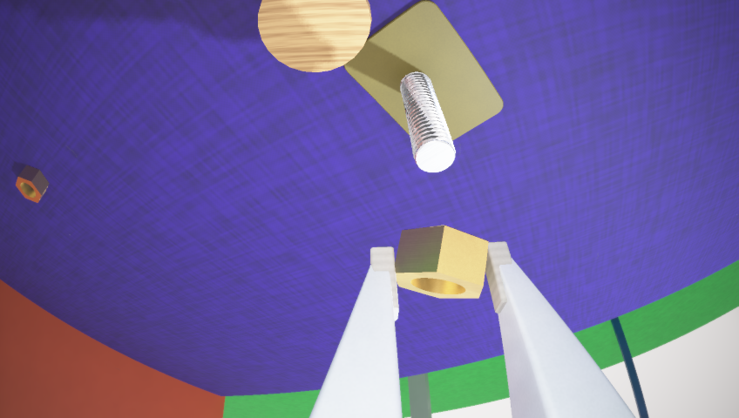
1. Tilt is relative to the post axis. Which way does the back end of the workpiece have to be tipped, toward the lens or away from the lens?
Toward the lens

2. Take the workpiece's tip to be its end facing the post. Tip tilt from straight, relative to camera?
13° toward the camera.

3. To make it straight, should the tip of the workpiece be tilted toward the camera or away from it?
The tip should be tilted 13° away from the camera.

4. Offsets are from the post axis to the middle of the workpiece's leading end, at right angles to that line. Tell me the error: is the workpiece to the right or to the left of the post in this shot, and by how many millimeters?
To the left, 3 millimeters

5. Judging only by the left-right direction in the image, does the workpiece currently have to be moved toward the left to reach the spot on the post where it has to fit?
No

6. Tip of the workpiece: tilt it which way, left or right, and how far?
19° to the left

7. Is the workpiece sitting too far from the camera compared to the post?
Yes

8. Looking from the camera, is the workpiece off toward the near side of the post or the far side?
Far side
